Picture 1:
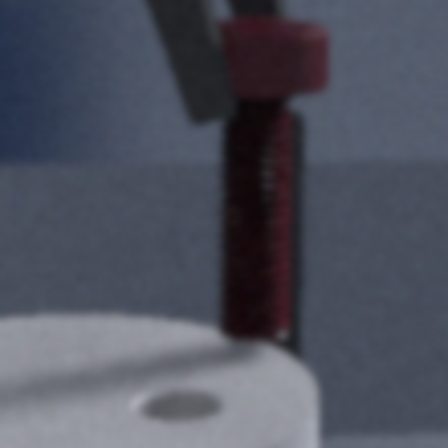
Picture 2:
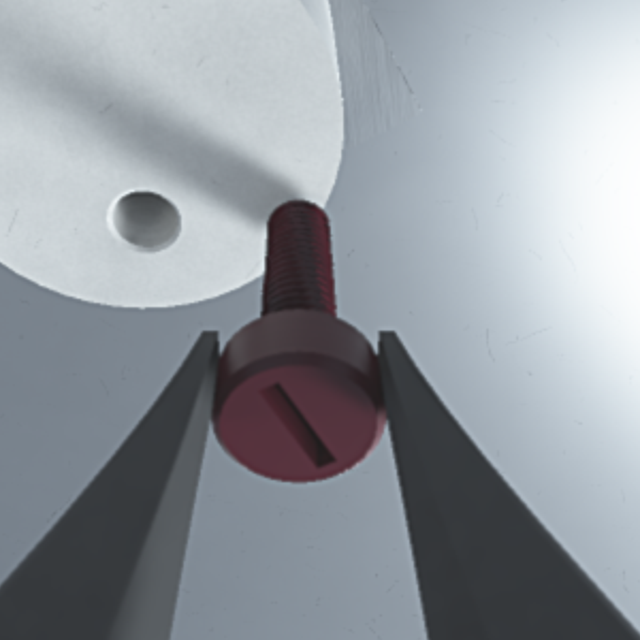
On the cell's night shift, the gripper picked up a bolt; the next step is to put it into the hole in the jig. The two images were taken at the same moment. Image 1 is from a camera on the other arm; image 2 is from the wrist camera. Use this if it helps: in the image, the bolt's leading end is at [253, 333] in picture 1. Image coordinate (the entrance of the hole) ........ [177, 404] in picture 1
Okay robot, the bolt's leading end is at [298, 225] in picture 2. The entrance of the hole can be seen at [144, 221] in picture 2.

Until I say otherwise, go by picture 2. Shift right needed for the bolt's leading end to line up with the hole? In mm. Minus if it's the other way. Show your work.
Tip at [298, 225], hole at [144, 221]
Gap along the axis ≈ 3.5 mm
Pushed straight in, it lands at [298, 218]
Its miss has a component of 151.6 px right
Scale that way ≈ 4.02 px/mm
Offset = 151.6 / 4.02 = 37.7 mm
=> -37.7
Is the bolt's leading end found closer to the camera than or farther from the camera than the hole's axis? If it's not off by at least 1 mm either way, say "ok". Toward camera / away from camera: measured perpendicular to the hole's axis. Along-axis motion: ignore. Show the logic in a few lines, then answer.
Picture 2: tip at [298, 225], hole at [144, 221]
Picture 1: tip at [253, 333], hole at [177, 404]
Let g be the gap along the axis, d the offset away from picture 2's camera, and s the offset to the right in picture 2
s ≈ 37.7 mm
In picture 2 it looks -10.2 mm out along the axis: 0.54 g + 0.83 d - 0.14 s = -10.2
In picture 1 it looks 15.3 mm out along the axis: 0.94 g - 0.21 d + 0.27 s = 15.3
Solving: g = 3.6 mm, d = -8.3 mm
=> closer
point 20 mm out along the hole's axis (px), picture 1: [176, 306]
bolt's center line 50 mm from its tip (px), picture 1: [255, 104]
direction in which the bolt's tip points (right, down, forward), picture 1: [-0.01, 0.96, 0.27]
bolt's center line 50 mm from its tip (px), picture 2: [298, 362]
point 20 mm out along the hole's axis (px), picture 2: [129, 266]
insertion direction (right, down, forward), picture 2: [0.00, -0.46, 0.89]
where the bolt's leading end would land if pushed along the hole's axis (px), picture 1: [253, 348]
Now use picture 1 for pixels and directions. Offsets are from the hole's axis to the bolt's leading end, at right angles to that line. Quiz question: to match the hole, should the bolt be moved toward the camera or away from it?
Toward it
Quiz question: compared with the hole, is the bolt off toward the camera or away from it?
Away from it
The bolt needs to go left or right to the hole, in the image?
Left
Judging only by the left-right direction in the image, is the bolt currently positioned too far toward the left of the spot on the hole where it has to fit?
No
